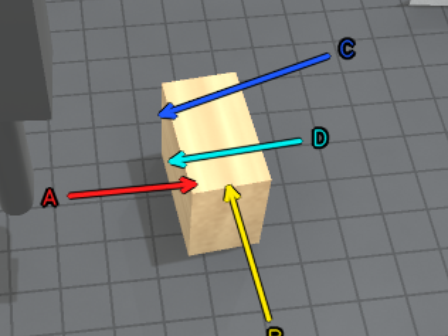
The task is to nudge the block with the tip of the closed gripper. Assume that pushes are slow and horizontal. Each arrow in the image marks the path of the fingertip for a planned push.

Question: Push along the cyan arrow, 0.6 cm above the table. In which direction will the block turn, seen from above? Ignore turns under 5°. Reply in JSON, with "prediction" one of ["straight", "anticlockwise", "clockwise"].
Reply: {"prediction": "anticlockwise"}
